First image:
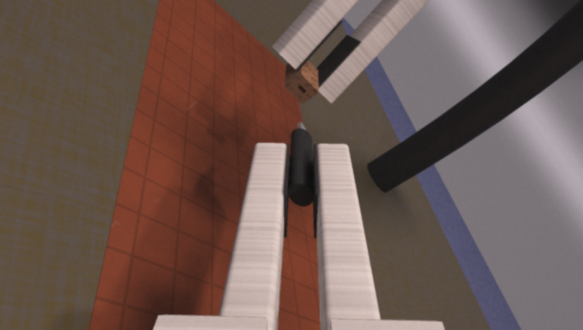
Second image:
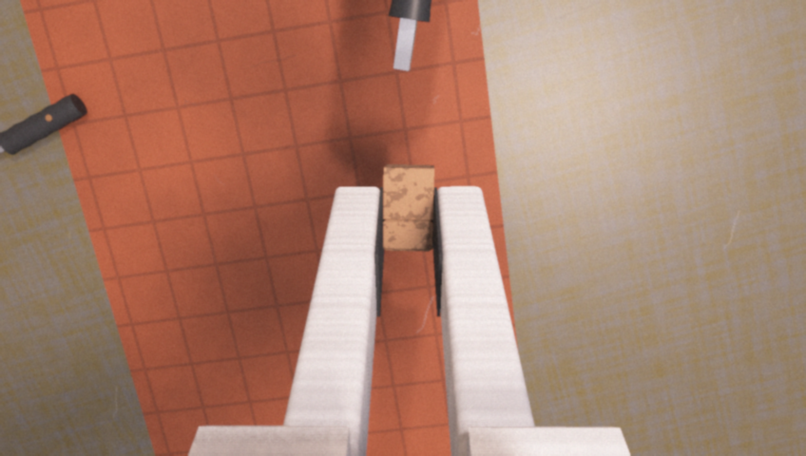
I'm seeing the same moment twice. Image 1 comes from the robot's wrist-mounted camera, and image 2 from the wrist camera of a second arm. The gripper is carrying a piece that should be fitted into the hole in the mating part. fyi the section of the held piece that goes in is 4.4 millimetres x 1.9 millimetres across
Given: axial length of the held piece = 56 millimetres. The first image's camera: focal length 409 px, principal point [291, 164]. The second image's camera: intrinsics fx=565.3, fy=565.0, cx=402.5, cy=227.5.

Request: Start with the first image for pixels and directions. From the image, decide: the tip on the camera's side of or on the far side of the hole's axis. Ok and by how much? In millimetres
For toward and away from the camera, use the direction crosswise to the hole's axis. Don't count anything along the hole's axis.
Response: far side, 3 mm
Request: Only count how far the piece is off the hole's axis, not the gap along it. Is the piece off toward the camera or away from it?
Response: away
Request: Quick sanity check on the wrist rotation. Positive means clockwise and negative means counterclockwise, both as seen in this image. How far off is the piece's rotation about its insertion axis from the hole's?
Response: 9°
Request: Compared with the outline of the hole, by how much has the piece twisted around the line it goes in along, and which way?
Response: Clockwise, 9°.
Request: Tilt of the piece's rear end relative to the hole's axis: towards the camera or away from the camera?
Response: towards
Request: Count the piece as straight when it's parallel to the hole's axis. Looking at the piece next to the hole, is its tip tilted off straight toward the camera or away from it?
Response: Its tip is tilted off away from the camera.
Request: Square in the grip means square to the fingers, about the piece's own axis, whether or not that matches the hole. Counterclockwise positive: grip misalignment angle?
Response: +31°
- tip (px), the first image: [301, 126]
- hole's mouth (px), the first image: [301, 89]
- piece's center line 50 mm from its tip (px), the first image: [300, 185]
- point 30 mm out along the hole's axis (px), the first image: [301, 123]
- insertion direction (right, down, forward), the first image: [0.03, -0.67, 0.74]
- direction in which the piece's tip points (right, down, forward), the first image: [0.03, -0.52, 0.85]
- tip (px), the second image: [401, 69]
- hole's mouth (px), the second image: [409, 166]
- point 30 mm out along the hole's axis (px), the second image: [411, 58]
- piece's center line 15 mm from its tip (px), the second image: [409, 13]
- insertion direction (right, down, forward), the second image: [-0.02, 0.98, 0.20]
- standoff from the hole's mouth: 27 mm
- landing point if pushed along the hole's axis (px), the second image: [400, 165]
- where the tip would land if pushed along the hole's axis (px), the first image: [302, 95]
